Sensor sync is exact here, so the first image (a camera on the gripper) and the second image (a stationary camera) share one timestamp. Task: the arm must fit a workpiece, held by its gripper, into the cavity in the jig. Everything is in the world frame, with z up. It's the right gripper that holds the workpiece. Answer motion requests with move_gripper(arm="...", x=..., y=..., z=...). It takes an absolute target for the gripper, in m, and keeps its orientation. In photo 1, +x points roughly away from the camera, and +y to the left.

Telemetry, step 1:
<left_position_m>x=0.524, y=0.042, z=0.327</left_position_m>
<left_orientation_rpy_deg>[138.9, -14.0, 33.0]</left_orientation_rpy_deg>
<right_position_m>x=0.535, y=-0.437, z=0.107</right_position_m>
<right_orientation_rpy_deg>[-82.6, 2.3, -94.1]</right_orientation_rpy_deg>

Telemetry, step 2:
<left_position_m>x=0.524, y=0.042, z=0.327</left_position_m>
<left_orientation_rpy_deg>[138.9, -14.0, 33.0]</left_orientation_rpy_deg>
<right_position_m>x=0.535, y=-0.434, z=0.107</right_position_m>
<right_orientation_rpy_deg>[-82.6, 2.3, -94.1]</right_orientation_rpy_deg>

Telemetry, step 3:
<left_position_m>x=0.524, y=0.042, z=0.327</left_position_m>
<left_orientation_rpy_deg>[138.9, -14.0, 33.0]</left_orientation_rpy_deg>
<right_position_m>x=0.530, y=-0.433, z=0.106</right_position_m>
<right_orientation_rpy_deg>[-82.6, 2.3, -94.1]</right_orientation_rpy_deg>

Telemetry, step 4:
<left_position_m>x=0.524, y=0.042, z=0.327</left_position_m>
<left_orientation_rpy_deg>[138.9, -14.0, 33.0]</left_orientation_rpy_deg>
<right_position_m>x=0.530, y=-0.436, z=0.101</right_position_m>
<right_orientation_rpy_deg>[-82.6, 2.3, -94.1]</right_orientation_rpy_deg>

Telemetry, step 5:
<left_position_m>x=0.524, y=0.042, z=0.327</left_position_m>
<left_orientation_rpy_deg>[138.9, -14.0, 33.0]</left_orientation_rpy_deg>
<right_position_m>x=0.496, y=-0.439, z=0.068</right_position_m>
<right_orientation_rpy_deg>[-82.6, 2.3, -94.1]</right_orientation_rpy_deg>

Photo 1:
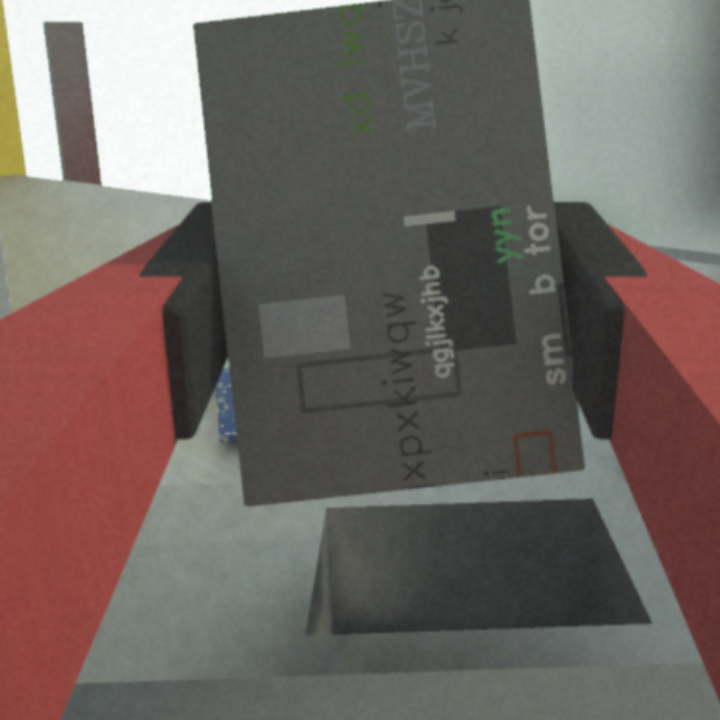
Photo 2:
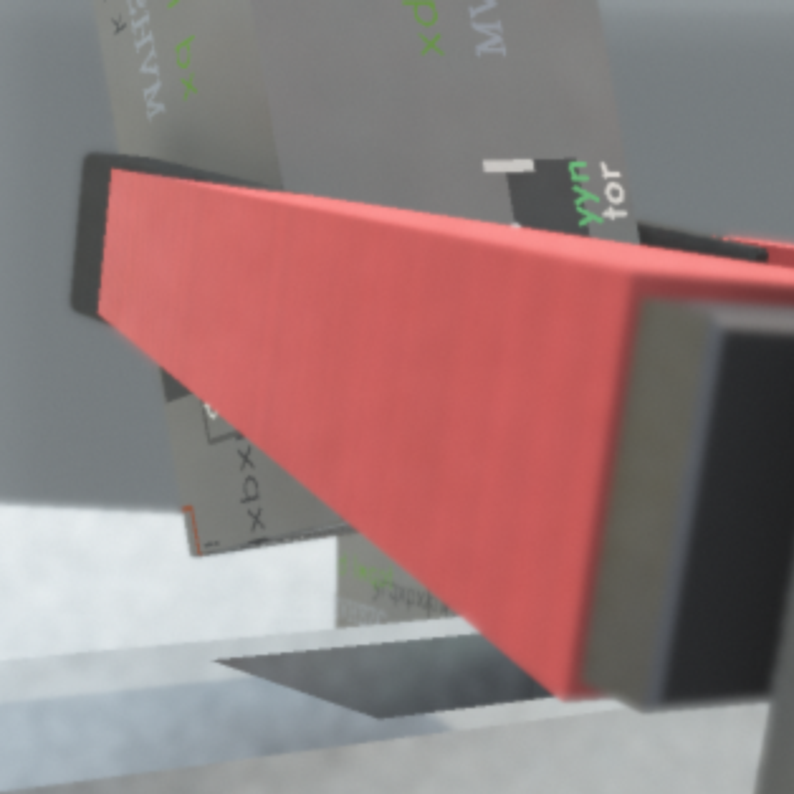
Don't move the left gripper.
move_gripper(arm="left", x=0.524, y=0.042, z=0.327)

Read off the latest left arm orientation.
[138.9, -14.0, 33.0]

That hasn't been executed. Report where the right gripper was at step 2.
x=0.535, y=-0.434, z=0.107
